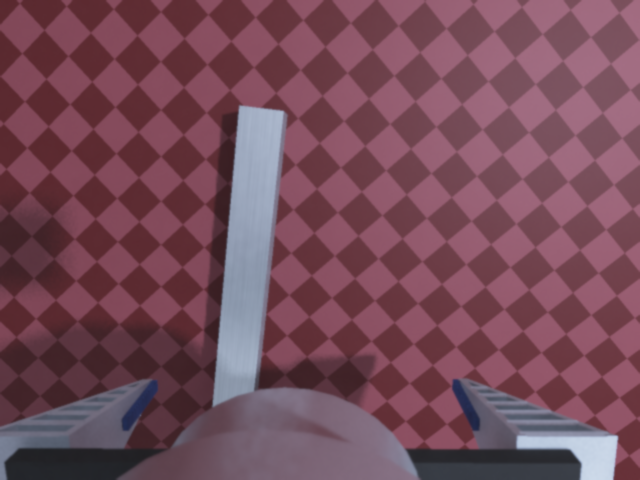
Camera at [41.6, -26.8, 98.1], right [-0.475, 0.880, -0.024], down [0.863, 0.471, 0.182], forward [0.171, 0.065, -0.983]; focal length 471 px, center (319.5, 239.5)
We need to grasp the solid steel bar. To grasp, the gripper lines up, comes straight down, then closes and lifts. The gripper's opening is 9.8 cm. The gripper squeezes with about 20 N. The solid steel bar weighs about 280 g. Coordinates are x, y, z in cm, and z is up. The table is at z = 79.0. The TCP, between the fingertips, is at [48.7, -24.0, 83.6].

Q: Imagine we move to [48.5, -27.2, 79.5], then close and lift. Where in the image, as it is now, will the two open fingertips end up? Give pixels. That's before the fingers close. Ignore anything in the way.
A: [127, 299] and [362, 297]

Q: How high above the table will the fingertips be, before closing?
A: 0.5 cm

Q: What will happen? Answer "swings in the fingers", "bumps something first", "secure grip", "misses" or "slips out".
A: secure grip
